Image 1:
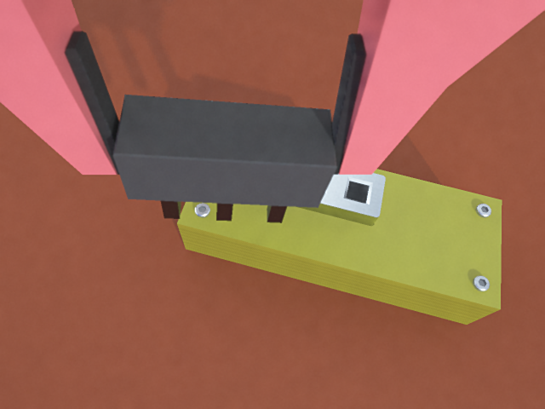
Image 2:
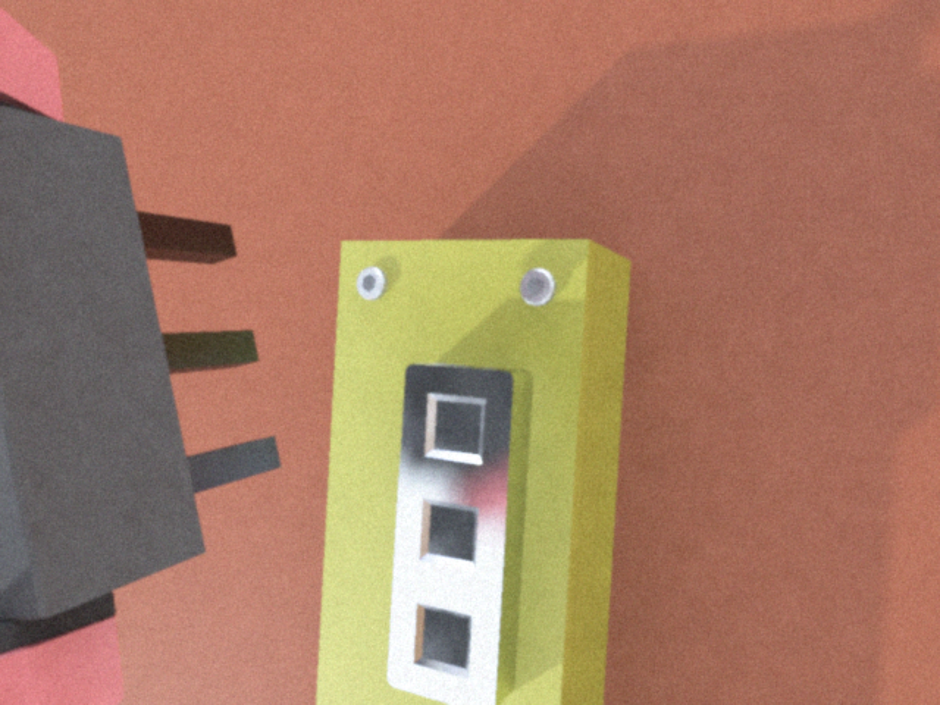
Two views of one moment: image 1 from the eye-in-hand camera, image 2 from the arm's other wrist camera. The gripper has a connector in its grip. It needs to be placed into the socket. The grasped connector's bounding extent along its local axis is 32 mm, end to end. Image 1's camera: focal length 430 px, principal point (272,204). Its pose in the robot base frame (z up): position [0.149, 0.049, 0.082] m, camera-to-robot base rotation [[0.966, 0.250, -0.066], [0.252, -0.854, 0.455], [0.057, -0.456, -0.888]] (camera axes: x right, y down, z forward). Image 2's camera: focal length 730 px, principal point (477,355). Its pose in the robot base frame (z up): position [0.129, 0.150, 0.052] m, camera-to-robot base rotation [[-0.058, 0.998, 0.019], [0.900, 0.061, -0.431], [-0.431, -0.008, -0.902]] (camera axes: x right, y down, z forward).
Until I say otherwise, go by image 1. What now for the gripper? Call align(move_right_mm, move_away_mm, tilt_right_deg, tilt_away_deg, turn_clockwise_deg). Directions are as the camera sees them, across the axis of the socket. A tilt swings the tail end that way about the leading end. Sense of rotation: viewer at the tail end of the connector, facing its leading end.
align(22.4, 18.9, -4, -2, 16)
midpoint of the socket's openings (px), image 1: (316,179)
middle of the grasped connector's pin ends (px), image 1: (224,213)
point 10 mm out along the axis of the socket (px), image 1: (322,160)
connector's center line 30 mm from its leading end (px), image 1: (229,137)
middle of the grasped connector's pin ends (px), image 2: (243,348)
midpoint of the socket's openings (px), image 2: (448,534)
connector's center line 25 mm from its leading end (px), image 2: (29,363)
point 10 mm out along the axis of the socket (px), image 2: (401,555)
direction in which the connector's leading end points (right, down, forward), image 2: [0.40, -0.06, 0.92]
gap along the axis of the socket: 10.2 mm
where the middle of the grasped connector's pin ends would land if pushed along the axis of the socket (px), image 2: (302,350)
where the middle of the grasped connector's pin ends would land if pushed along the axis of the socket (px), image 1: (225,231)
